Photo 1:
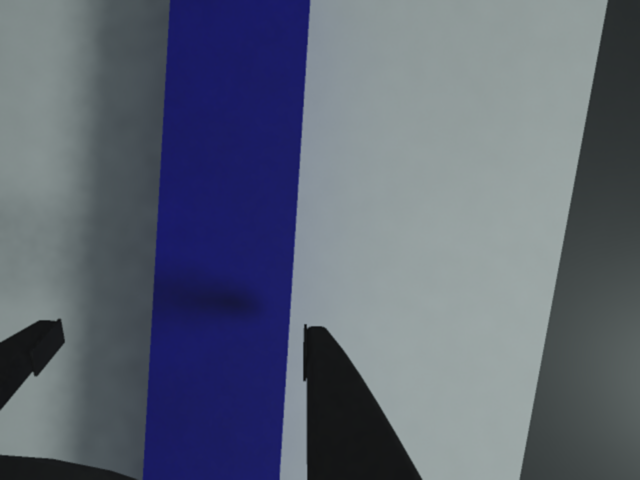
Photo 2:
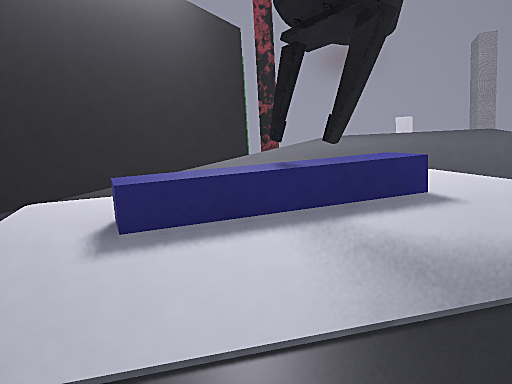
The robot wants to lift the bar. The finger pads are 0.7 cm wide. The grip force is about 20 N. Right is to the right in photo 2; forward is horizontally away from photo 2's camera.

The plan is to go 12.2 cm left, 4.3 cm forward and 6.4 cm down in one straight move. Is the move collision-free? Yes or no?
No
